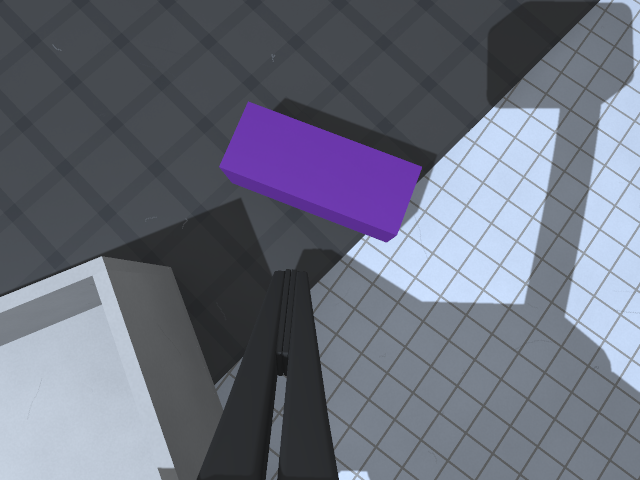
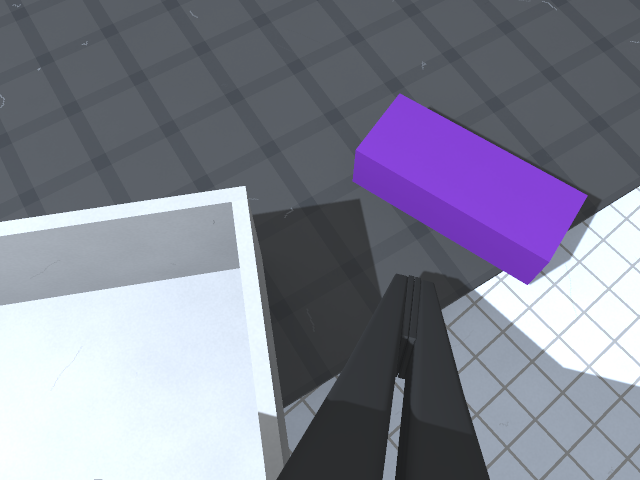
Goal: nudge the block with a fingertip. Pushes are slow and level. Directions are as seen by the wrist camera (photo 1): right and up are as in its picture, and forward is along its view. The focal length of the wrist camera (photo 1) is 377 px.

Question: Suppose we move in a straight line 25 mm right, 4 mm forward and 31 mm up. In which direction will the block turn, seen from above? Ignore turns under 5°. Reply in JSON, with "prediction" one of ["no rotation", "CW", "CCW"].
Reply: {"prediction": "CCW"}

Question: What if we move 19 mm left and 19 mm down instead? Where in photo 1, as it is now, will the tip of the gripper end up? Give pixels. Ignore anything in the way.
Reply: (239, 333)
